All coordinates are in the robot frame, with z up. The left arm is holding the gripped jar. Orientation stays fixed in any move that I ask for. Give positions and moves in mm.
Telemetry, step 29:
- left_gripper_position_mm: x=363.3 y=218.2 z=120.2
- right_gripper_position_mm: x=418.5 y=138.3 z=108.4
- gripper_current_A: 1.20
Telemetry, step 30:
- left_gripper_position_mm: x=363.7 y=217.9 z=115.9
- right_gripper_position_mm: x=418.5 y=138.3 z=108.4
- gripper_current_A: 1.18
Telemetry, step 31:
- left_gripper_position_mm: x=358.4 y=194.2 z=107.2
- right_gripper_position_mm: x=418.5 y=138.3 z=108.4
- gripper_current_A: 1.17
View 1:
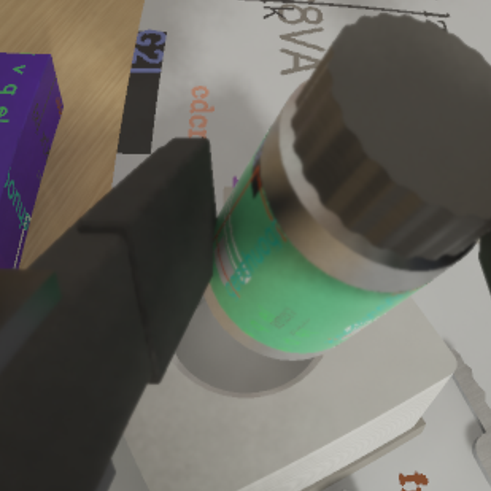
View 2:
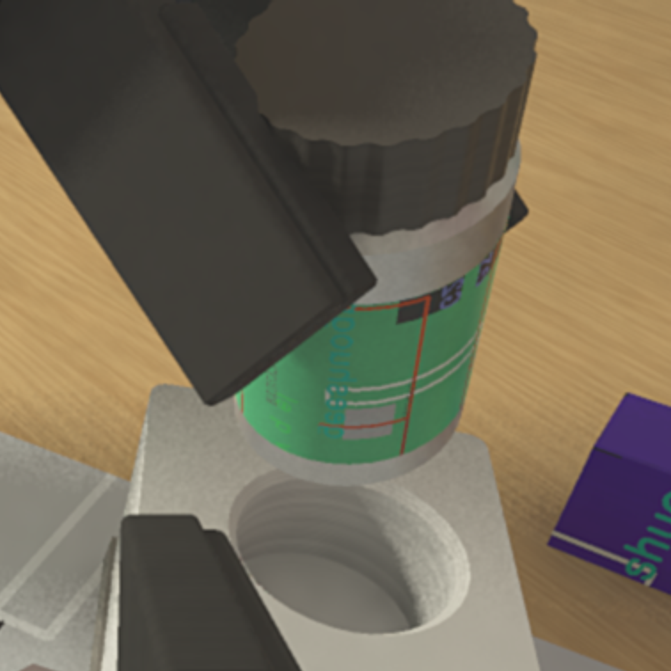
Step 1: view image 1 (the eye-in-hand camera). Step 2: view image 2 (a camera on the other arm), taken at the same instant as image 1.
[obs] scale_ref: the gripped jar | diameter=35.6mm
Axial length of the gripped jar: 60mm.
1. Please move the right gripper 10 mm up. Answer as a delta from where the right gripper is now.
x=0.0 y=0.0 z=10.0
